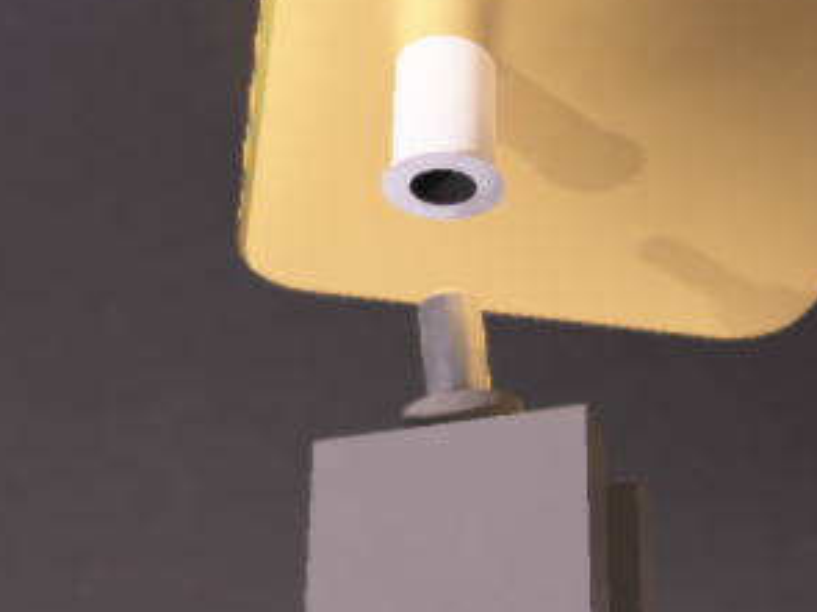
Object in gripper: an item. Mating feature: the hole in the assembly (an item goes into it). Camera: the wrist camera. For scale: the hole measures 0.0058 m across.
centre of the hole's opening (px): (443, 187)
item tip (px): (448, 298)
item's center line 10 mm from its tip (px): (460, 403)
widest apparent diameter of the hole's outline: 68 px
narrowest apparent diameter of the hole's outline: 37 px
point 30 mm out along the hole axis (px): (434, 523)
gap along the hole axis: 6.4 mm
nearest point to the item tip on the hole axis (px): (441, 254)
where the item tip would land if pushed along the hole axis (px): (449, 234)
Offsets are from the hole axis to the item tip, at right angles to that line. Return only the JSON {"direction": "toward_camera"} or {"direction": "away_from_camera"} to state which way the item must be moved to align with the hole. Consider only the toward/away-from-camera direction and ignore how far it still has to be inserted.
{"direction": "toward_camera"}
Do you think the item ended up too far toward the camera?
No
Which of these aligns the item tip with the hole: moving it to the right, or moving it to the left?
left
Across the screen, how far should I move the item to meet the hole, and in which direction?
0.7 mm to the left
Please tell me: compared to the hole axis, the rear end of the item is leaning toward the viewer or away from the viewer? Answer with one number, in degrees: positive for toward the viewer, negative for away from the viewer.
-1
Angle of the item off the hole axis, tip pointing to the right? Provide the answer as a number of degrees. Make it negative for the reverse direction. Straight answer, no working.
-7
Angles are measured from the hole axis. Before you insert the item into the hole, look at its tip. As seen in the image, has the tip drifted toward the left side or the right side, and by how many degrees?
The left side, 7 degrees
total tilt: 7°
